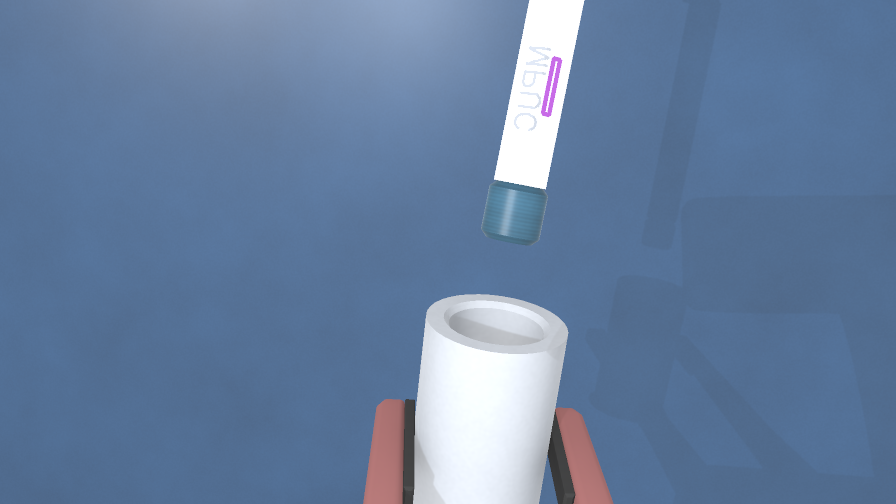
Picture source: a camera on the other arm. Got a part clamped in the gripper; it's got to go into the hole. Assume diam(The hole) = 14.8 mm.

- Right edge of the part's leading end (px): (531, 245)
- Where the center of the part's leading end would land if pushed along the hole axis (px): (499, 307)
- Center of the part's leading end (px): (508, 240)

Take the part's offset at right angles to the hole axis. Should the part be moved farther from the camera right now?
No

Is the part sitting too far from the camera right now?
Yes
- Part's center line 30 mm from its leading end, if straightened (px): (536, 44)
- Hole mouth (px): (497, 321)

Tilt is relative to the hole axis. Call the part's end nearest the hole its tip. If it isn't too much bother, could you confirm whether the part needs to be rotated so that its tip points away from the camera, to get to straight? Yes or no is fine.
Yes

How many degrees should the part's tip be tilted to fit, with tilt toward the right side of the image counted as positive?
3°

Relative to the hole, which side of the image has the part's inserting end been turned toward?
Left
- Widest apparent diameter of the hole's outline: 96 px
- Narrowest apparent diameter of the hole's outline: 38 px
